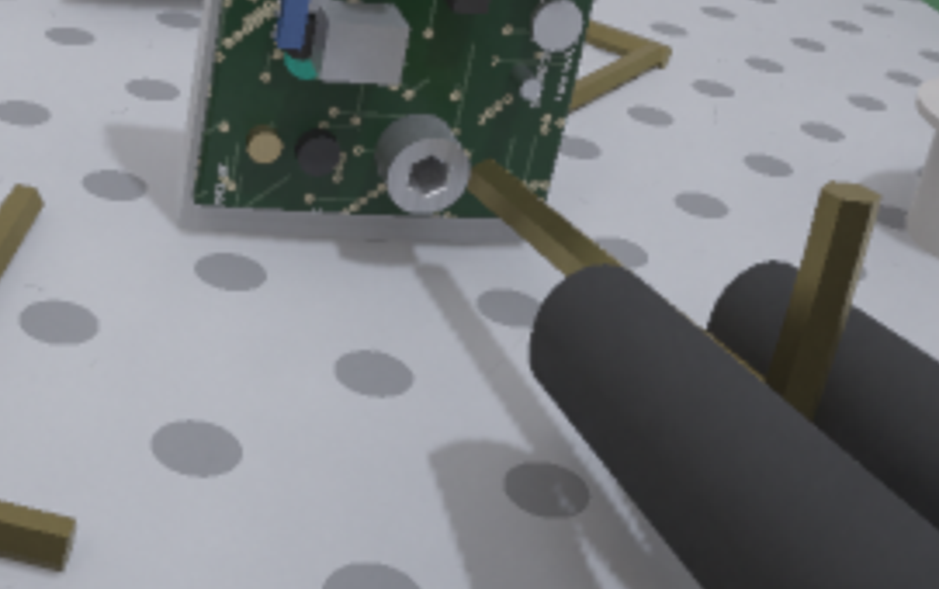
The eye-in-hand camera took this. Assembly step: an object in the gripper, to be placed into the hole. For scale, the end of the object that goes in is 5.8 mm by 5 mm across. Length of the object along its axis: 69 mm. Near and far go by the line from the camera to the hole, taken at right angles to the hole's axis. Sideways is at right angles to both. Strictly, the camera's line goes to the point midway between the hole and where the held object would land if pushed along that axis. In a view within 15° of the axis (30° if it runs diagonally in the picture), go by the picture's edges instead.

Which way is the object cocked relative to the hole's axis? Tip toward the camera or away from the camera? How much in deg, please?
0.2° away
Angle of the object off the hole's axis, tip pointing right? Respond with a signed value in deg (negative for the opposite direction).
-9.3
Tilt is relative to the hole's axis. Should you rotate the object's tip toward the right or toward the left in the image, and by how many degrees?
Toward the right, 9.3°
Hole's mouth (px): (428, 176)
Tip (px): (484, 177)
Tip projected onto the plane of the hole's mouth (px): (478, 167)
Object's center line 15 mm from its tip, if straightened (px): (518, 231)
